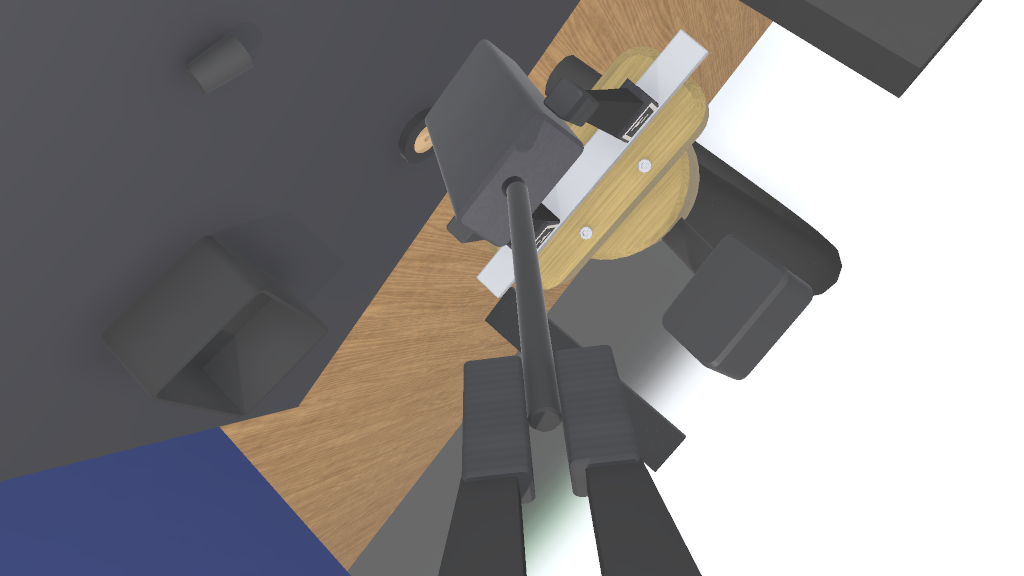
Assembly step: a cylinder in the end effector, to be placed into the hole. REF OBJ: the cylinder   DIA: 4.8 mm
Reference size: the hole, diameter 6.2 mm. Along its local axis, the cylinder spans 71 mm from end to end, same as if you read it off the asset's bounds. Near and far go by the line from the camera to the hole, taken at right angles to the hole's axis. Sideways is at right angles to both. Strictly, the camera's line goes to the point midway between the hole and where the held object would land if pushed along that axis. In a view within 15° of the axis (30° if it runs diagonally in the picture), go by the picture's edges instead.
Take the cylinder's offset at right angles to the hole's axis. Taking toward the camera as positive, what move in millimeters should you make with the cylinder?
-5.4 mm
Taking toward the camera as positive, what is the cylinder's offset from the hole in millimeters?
5.4 mm
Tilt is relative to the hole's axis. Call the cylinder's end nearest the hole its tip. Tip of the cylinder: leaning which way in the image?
Right
